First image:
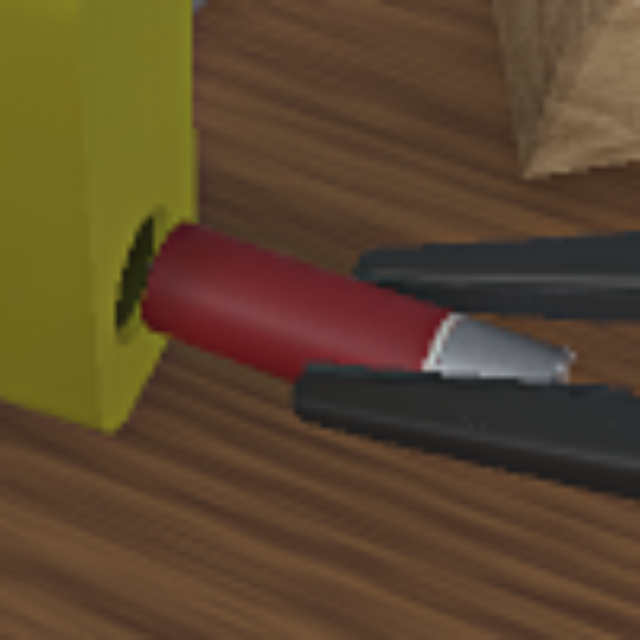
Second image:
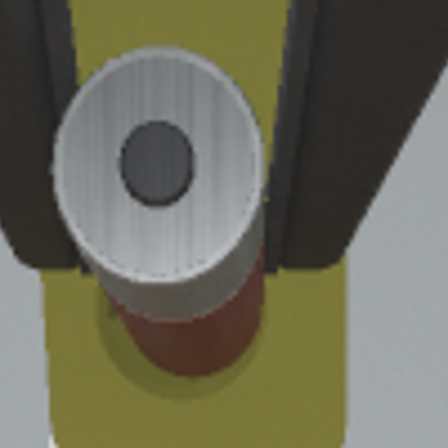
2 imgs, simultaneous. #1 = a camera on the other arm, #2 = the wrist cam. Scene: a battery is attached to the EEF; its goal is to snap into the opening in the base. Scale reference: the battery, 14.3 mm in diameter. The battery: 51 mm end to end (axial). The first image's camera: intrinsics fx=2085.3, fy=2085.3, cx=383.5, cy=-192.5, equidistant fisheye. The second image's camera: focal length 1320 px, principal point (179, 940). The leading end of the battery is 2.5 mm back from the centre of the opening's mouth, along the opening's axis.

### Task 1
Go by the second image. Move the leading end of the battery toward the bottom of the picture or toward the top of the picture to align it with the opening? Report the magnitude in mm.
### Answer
0.0 mm
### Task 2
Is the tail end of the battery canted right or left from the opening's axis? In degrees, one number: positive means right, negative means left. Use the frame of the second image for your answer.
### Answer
-5
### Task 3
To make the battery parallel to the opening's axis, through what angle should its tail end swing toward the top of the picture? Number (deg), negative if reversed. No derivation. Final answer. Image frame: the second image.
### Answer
0
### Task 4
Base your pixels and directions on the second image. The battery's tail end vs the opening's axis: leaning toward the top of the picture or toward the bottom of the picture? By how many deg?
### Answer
0°
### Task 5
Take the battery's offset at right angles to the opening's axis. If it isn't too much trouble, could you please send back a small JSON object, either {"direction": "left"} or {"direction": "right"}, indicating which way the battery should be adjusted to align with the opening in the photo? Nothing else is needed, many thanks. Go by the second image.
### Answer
{"direction": "left"}
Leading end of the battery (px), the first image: (165, 274)
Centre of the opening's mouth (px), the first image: (143, 275)
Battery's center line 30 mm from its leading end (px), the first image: (393, 355)
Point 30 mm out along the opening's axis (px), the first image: (377, 340)
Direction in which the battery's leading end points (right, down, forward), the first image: [-0.92, -0.26, 0.28]
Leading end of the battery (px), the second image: (193, 303)
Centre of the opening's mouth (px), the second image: (181, 308)
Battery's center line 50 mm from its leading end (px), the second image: (158, 167)
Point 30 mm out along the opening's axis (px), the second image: (193, 242)
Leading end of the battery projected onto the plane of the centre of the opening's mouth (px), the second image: (192, 307)
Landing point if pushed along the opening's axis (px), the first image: (146, 269)
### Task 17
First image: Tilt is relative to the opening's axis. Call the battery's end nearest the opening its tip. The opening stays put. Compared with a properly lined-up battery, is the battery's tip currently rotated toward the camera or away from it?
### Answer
The tip is rotated 3° away from the camera.
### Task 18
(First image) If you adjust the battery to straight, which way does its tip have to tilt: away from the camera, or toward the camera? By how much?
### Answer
Toward the camera, 3 degrees
